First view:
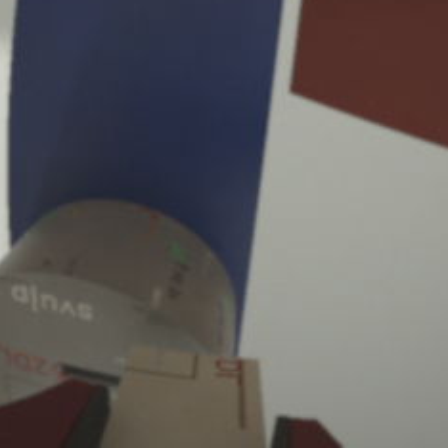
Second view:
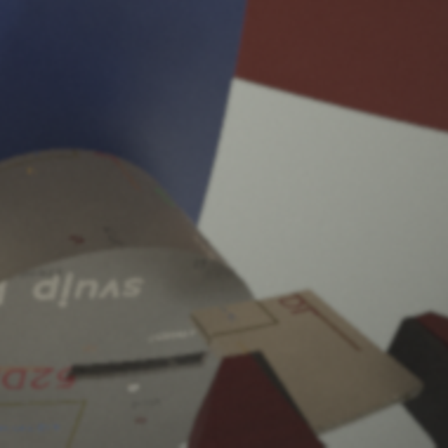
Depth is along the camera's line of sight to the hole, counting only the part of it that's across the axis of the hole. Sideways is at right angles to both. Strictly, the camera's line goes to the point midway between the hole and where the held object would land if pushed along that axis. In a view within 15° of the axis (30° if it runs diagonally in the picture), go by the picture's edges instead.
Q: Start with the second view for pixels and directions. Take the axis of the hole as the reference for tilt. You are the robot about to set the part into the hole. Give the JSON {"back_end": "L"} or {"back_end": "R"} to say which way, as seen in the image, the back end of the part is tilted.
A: {"back_end": "R"}
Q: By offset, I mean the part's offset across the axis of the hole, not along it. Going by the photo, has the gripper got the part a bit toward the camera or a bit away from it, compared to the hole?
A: A bit toward the camera, 1.4 mm.
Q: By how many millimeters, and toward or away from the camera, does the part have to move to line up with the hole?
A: 1.4 mm away from the camera.
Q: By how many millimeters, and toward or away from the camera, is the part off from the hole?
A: 1.4 mm toward the camera.
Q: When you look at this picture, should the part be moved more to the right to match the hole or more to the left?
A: left
